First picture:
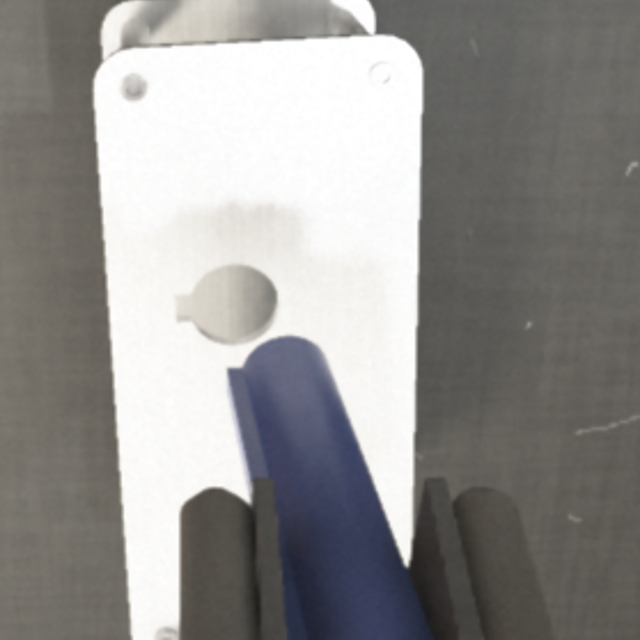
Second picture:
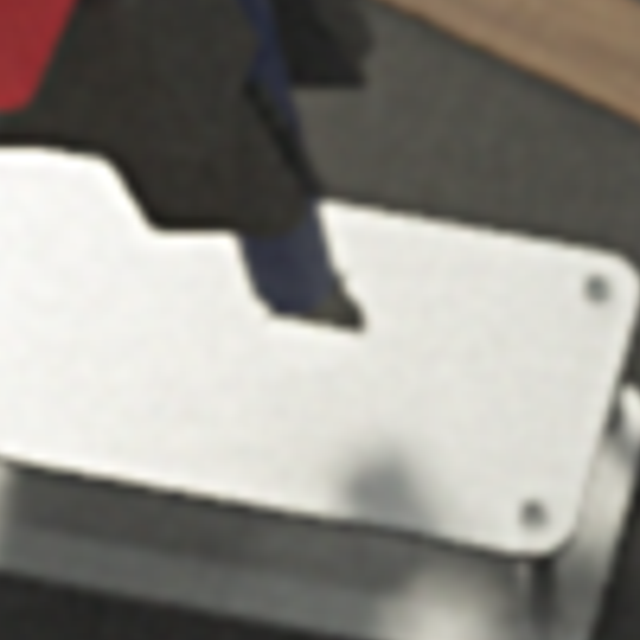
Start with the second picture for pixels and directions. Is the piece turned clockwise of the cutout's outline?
Yes.
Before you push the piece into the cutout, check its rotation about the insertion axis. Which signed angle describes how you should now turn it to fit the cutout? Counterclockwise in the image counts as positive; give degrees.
+3°
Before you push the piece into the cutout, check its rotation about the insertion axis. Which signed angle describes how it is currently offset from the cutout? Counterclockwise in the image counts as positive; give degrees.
-3°
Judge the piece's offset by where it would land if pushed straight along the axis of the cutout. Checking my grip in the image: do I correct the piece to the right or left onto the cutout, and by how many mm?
Right, 2.0 mm
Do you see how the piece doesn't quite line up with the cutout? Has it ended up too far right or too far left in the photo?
It's ended up too far left.
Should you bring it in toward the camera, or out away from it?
Out away from it
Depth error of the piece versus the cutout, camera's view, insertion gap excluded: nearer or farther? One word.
nearer
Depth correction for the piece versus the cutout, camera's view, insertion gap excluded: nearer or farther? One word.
farther
